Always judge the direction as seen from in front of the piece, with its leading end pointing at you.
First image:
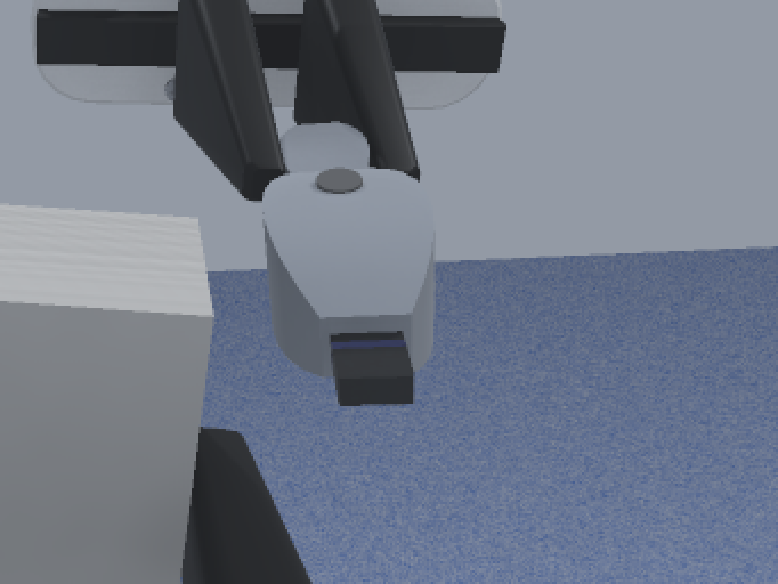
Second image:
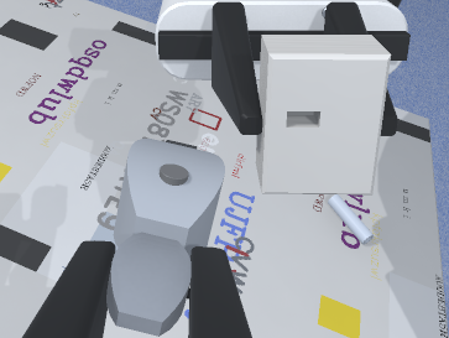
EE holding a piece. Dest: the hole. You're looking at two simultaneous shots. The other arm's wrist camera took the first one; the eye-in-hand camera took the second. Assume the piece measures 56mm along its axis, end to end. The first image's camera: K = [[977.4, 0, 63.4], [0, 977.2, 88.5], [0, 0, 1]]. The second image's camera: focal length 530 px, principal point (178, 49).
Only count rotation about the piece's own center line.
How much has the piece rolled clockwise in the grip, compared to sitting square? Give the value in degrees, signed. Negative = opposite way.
-9
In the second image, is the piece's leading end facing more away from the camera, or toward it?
Away
